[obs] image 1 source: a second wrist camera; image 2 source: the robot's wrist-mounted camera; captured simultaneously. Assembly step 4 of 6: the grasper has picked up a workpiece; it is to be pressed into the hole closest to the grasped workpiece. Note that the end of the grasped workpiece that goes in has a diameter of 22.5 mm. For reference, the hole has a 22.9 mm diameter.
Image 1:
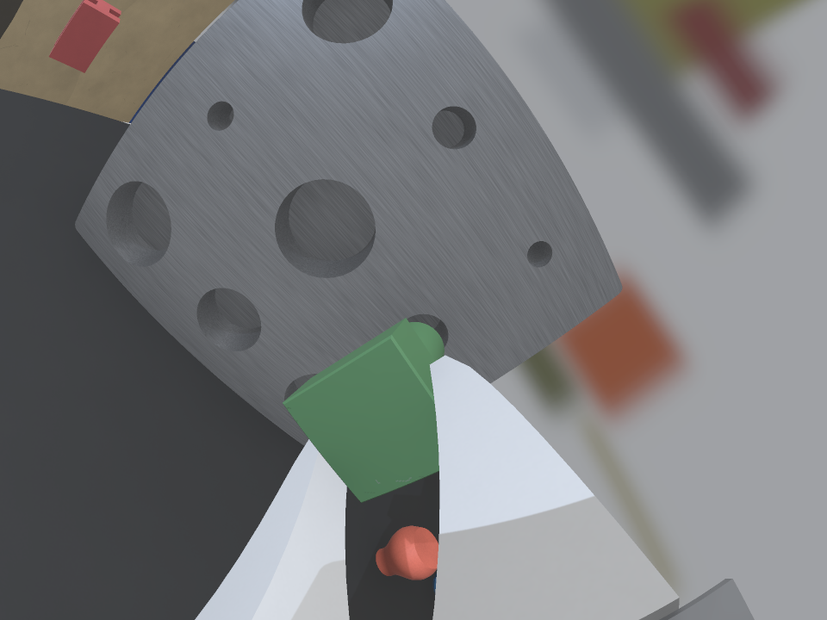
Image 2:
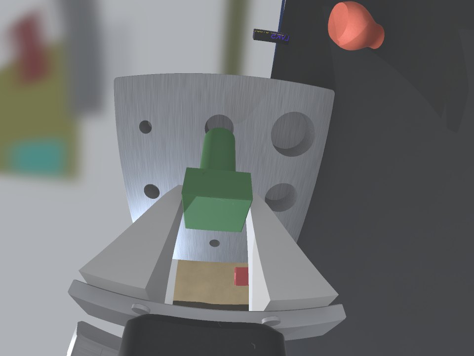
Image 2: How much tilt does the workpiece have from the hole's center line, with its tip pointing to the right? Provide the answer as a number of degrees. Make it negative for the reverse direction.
+1
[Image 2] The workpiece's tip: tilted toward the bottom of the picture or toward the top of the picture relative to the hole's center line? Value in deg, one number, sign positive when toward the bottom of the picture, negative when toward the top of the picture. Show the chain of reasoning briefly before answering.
Tip at (219,138)
50 mm back along its center line: (216,192)
If it were straight, that would be at (216,165)
The difference has a component of 29.4 px toward the bottom of the picture
At about 1.67 px/mm, that's 29.4 / 1.67 = 17.6 mm
Its tail end leans asin(17.6 / 50) = 21° that way, so its tip points toward the top of the picture
Answer: -21
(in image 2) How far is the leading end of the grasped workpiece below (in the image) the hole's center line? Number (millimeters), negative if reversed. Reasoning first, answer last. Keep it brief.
Tip at (219,138), hole at (219,128)
Gap along the axis ≈ 12.8 mm
Pushed straight in, it lands at (220,134)
Its miss has a component of 5.5 px toward the bottom of the picture
Scale that way ≈ 1.22 px/mm
Offset = 5.5 / 1.22 = 4.5 mm
Answer: +4.5
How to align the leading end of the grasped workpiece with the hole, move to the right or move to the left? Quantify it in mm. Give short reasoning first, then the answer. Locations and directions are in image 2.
Tip at (219,138), hole at (219,128)
Gap along the axis ≈ 12.8 mm
Pushed straight in, it lands at (220,134)
Its miss has a component of 0.9 px to the right
Scale that way ≈ 1.27 px/mm
Offset = 0.9 / 1.27 = 0.7 mm
Answer: Left, 0.7 mm
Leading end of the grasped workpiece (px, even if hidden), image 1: (416,348)
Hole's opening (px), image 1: (422,337)
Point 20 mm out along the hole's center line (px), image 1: (426,364)
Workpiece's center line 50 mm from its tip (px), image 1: (388,402)
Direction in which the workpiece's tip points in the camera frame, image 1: [0.17, -0.20, 0.97]
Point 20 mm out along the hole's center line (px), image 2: (218,135)
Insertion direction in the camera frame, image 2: [-0.03, -0.46, 0.89]
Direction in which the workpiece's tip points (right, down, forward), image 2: [-0.01, -0.74, 0.67]
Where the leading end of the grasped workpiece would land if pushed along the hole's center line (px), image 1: (414,332)
